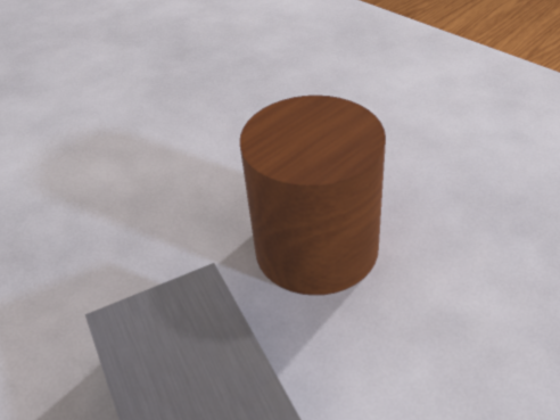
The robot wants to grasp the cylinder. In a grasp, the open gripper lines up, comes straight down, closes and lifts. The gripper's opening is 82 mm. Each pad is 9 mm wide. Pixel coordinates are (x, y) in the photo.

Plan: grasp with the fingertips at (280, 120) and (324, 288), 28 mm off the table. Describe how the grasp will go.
It's held firmly, and lifts cleanly.
